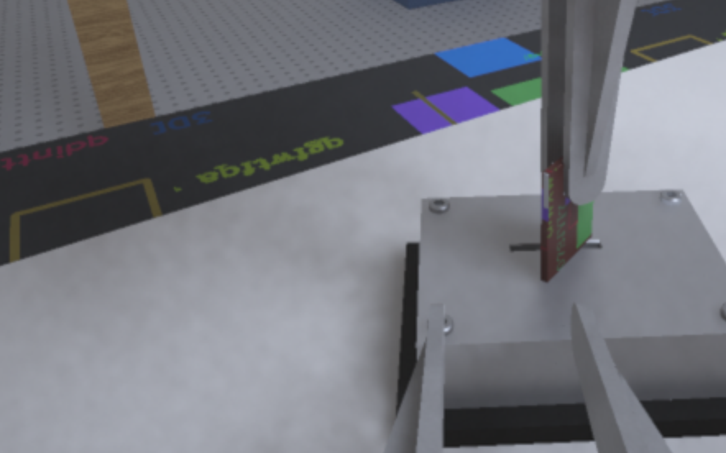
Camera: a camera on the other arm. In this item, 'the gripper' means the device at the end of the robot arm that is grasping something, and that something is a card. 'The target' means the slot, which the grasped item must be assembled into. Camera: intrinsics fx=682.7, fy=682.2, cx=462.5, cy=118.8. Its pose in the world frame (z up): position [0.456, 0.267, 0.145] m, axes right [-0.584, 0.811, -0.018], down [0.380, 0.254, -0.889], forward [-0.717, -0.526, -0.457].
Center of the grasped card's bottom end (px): (567, 258)
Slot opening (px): (555, 245)
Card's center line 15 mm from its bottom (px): (568, 211)
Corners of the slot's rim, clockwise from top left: (510, 244), (598, 241), (601, 247), (511, 250)
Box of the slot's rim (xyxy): [510, 241, 601, 250]
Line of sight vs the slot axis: 52.5°
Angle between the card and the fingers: 3.7°
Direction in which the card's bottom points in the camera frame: [0.04, 0.90, 0.43]

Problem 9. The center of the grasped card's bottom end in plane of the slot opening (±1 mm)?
Yes
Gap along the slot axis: 0 mm
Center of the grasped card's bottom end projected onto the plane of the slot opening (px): (567, 259)

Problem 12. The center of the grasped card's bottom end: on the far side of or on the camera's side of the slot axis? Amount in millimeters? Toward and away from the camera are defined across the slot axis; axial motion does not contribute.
Camera's side, 5 mm

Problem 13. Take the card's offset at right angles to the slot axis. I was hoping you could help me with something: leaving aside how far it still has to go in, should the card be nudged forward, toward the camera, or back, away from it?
back

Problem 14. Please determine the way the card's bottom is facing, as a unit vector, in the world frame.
[0.01, 0.04, -1.00]

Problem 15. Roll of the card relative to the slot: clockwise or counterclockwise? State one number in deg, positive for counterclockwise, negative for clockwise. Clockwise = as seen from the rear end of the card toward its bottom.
50.8

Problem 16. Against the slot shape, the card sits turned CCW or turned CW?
CCW

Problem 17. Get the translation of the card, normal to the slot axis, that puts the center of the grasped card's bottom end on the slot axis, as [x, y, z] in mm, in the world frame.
[-3.2, -5.3, 0.0]

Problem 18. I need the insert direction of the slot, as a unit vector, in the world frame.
[0.00, 0.00, -1.00]

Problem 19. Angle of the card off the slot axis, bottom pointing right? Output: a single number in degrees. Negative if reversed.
1.6

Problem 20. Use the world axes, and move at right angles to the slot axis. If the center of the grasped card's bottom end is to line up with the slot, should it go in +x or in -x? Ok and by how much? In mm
-x, 3 mm

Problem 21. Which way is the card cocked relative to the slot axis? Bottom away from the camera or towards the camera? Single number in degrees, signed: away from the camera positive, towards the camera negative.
-1.5

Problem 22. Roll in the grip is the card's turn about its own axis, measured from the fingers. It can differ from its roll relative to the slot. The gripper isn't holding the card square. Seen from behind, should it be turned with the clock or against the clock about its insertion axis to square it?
It should be turned with the clock.
